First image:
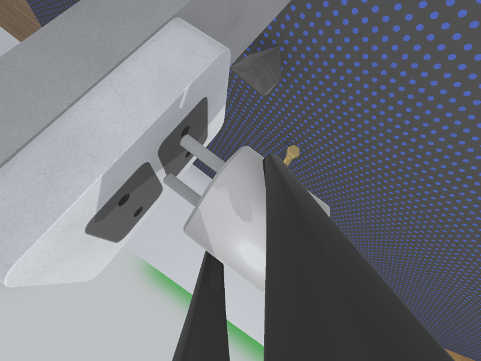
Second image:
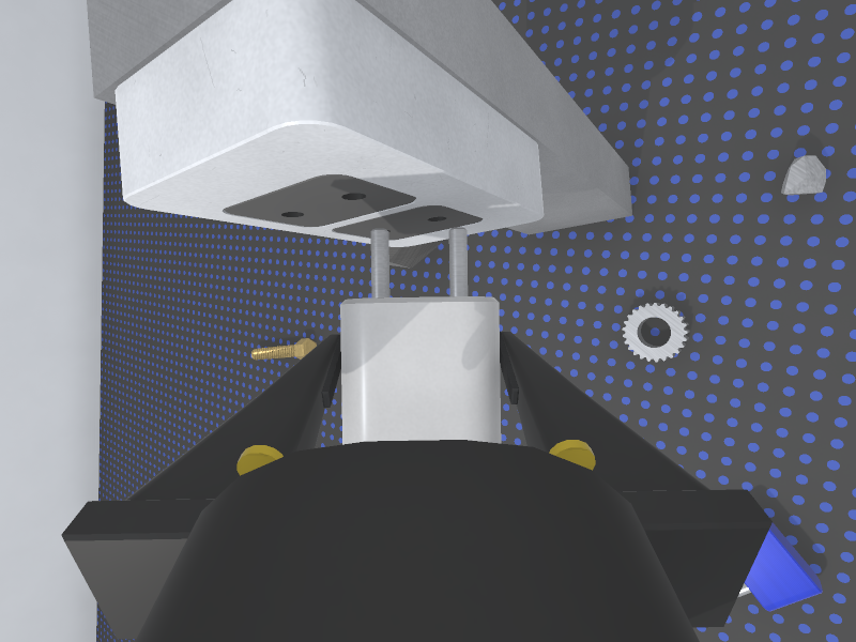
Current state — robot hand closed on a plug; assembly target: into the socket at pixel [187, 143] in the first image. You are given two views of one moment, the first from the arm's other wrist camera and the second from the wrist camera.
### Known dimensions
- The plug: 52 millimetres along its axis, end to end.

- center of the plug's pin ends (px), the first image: (174, 159)
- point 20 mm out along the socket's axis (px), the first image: (227, 170)
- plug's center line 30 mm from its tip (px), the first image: (242, 211)
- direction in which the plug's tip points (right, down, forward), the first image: [-0.80, -0.60, 0.05]
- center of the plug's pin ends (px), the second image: (418, 229)
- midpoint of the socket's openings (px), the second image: (408, 225)
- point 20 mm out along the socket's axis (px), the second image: (414, 297)
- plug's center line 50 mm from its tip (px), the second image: (422, 434)
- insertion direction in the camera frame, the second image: [-0.08, -1.00, 0.01]
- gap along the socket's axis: 4 mm
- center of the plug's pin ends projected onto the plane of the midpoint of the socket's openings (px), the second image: (417, 210)
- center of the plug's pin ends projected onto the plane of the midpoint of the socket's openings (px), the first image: (164, 152)
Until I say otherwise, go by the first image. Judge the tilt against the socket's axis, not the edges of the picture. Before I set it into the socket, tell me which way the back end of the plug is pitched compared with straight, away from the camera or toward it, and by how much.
Away from the camera by 3°
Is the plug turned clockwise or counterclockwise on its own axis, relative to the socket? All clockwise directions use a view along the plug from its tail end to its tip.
clockwise
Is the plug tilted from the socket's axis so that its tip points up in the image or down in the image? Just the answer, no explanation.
up
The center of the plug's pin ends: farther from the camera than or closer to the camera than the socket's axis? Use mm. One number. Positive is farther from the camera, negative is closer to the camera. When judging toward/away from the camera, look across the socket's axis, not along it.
-14
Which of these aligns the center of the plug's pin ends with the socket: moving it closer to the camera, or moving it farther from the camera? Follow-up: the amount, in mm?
farther, 14 mm
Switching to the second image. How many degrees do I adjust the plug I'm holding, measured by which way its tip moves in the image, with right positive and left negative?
-4°
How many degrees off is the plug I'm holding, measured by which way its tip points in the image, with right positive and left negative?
4°
